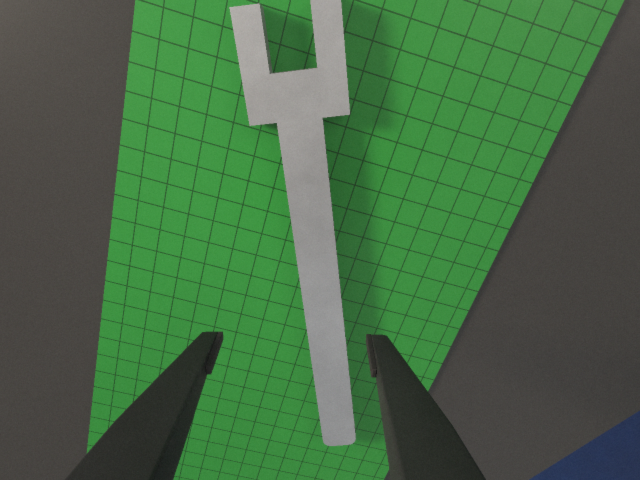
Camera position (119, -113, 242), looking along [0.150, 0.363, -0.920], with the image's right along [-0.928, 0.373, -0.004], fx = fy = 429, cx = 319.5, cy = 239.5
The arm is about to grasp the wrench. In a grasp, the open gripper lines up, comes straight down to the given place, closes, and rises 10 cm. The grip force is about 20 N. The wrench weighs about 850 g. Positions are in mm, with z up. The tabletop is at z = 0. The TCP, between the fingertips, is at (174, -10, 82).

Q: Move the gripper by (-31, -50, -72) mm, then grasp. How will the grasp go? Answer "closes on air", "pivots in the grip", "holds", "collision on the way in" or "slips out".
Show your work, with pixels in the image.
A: Open fingertips: (259, 168) and (375, 171)
Their height above the table: 9 mm
Way in: clear.
The fingers overlap it by 5 mm from their tips.
Width at the pads: 23 mm
Once gripped, the pads press on it about 5° from head-on.
Weight: about 850 g
Center of mass: (316, 246), 47 mm horizontally from the middle of where it's gripped
That's more twist than the pads can resist.
Answer: pivots in the grip

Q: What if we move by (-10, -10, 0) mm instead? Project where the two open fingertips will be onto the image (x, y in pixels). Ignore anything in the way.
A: (234, 309) and (380, 312)

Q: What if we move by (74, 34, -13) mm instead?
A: (134, 413) and (254, 415)

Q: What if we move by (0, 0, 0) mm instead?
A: (223, 334) and (365, 336)

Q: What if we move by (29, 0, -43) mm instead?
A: (192, 304) and (308, 306)
